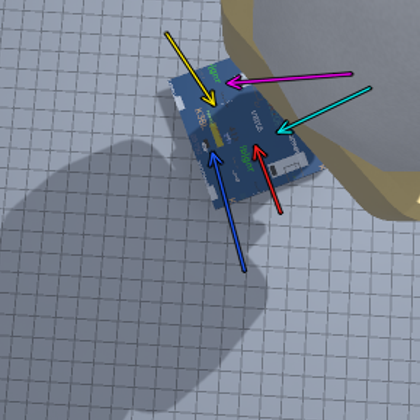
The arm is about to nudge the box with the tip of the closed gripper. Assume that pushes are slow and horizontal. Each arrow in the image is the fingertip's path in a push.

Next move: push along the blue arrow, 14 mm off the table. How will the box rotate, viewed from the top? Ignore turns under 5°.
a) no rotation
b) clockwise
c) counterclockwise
b

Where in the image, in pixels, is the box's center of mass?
(248, 125)

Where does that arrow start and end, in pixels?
From (244, 270) to (212, 153)
